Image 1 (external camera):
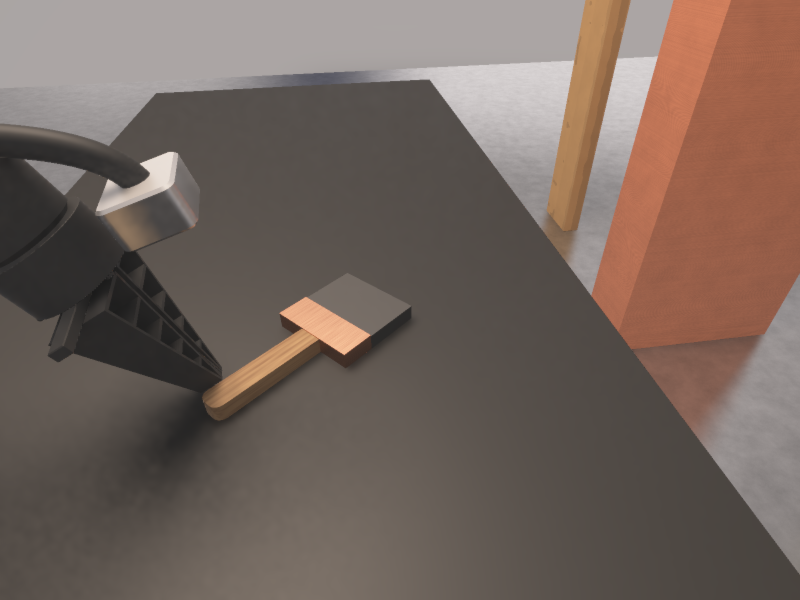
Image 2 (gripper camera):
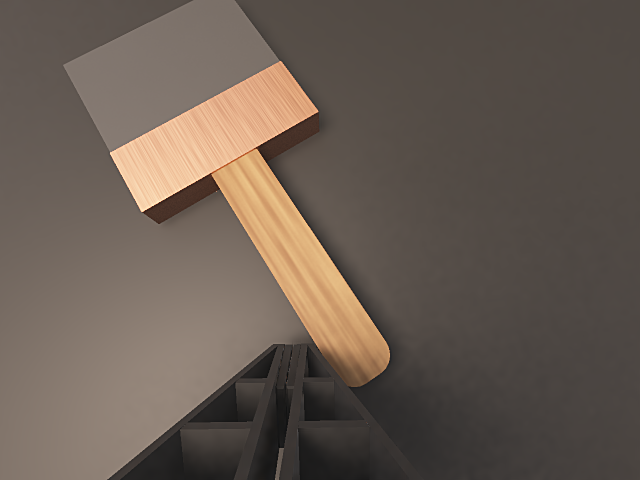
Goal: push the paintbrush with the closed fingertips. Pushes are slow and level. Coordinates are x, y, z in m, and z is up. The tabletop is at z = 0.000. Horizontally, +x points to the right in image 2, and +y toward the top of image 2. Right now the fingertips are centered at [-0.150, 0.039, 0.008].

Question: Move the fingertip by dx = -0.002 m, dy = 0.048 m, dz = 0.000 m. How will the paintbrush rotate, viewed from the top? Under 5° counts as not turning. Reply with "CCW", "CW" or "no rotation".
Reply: CCW
